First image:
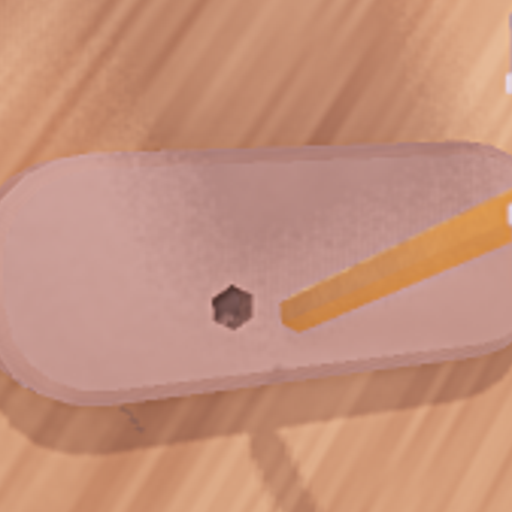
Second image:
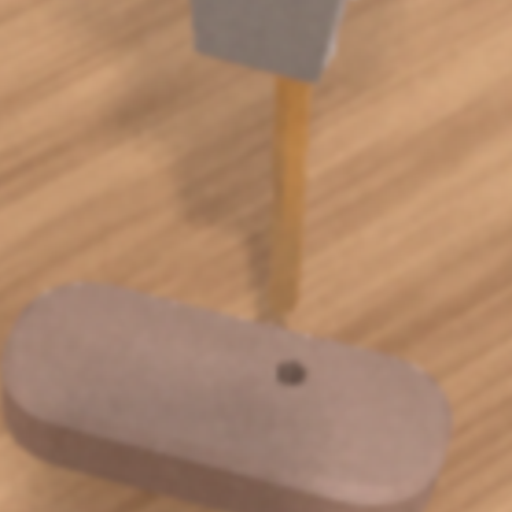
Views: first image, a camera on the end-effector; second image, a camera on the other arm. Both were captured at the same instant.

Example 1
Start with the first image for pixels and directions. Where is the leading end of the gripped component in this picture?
(296, 313)
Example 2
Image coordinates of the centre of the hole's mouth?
(233, 307)
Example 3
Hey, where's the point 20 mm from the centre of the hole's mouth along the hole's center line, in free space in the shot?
(292, 317)
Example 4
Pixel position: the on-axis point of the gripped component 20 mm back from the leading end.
(373, 278)
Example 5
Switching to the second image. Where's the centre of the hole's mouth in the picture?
(290, 373)
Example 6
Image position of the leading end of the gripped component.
(284, 303)
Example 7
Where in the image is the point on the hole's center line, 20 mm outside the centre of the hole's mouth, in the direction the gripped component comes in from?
(310, 272)
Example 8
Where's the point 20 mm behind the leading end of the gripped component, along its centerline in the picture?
(288, 215)
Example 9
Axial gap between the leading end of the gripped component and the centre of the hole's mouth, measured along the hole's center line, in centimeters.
1.3 cm
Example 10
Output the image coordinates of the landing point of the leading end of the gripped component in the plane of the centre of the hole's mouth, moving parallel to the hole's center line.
(272, 367)
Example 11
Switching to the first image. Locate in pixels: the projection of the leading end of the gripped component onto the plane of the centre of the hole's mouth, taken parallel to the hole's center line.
(257, 307)
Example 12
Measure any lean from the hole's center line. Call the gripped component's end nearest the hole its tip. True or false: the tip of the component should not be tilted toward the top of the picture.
False
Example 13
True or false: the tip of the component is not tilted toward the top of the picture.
True
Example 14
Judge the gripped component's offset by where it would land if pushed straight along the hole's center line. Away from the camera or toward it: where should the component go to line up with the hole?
Toward it
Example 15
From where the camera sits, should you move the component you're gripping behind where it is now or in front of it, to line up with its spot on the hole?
In front
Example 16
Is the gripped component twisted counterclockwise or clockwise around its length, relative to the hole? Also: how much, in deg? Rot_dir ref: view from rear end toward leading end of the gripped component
2° clockwise
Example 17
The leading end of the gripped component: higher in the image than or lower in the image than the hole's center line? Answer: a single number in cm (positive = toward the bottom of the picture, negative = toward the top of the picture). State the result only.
0.0
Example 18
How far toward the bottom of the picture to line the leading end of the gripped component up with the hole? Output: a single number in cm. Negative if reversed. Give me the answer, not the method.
0.0
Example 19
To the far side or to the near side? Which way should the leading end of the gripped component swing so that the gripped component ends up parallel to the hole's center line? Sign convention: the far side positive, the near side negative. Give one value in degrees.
0
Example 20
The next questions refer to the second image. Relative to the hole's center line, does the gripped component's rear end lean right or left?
Left
